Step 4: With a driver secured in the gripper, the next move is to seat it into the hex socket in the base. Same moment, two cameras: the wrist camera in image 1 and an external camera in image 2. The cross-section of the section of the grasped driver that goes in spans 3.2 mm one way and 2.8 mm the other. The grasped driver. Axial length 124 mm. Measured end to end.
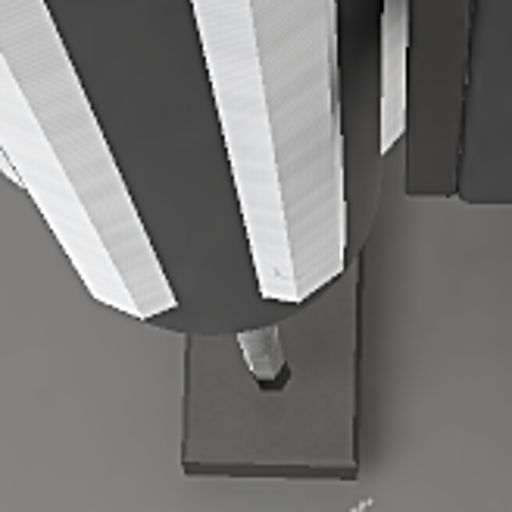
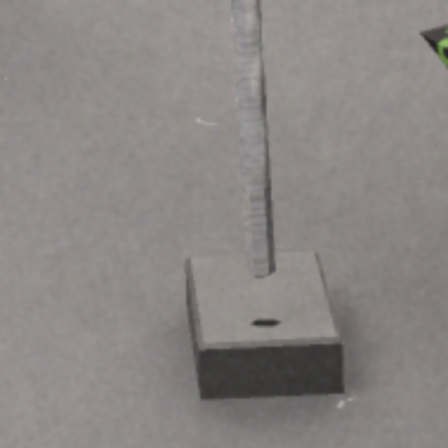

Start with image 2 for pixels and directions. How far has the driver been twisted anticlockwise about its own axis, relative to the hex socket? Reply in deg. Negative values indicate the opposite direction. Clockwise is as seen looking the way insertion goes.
0

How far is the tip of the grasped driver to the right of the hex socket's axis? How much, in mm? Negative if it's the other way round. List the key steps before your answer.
Bottom at x=261, y=273, hex socket at x=266, y=322
Gap along the axis ≈ 5.8 mm
Pushed straight in, it lands at x=262, y=324
Its miss has a component of 3.5 px to the left
Scale that way ≈ 9.16 px/mm
Offset = 3.5 / 9.16 = 0.4 mm
Answer: -0.4

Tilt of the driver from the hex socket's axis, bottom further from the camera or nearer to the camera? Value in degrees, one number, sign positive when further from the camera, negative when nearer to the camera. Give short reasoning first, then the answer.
If it were straight, the driver would be seen about 76° from end-on
It's seen about 72° from end-on
Its top leans 76 - 72 = 4° nearer to the camera, so its bottom points further from the camera
Answer: 4

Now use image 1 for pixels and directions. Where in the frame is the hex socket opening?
x=271, y=373

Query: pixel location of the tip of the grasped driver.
x=265, y=362

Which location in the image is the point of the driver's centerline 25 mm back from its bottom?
x=246, y=291

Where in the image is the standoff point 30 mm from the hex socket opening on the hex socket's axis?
x=264, y=264

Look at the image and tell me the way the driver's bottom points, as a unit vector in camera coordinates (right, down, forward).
[0.00, 0.06, 1.00]

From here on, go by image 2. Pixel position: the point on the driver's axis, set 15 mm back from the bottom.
x=253, y=141

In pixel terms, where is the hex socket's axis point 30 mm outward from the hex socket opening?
x=258, y=53

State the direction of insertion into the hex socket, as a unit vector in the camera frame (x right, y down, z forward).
[0.06, 0.95, 0.31]

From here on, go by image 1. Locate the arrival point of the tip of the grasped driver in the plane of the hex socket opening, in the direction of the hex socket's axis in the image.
x=267, y=379

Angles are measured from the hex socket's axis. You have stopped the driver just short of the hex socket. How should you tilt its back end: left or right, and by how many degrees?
Right, 2°

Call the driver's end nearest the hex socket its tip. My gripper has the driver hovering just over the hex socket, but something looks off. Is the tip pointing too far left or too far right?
Too far right.
